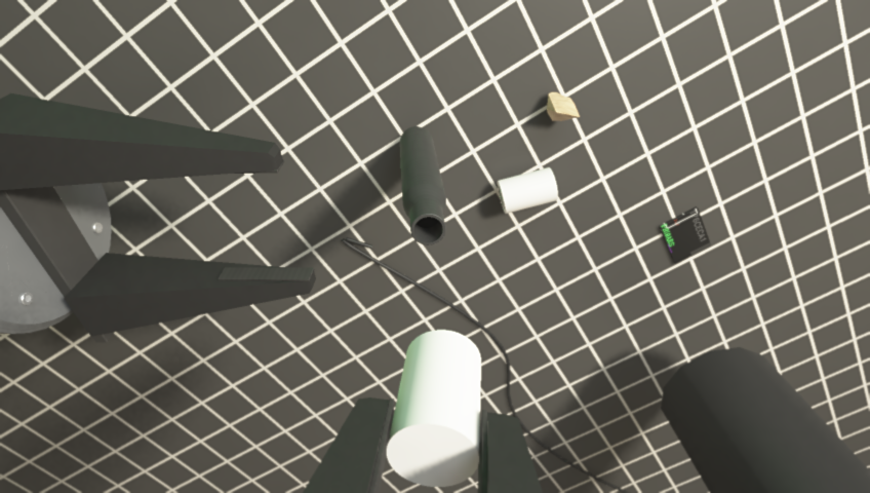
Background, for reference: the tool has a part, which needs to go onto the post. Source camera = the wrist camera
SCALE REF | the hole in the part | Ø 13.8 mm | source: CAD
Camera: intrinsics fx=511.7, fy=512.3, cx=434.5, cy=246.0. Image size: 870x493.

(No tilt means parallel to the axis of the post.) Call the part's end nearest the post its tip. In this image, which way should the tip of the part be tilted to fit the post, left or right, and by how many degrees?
Left, 9 degrees

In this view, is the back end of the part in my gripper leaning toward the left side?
Yes

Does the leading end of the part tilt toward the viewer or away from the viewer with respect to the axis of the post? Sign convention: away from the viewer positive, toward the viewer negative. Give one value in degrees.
+1

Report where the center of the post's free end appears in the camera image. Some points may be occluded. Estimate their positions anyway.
[428, 230]

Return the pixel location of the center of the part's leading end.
[443, 359]

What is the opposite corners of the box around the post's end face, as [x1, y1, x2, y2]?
[410, 213, 446, 245]

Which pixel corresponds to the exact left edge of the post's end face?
[410, 232]

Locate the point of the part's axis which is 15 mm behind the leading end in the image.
[438, 404]

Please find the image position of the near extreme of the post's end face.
[426, 214]

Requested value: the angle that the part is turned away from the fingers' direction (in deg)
0

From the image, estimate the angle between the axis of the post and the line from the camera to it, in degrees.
28

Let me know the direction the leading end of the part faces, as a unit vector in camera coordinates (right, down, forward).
[0.09, -0.48, 0.87]

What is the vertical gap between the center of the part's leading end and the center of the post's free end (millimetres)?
68.3

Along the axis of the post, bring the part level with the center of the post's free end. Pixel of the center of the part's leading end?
[426, 232]
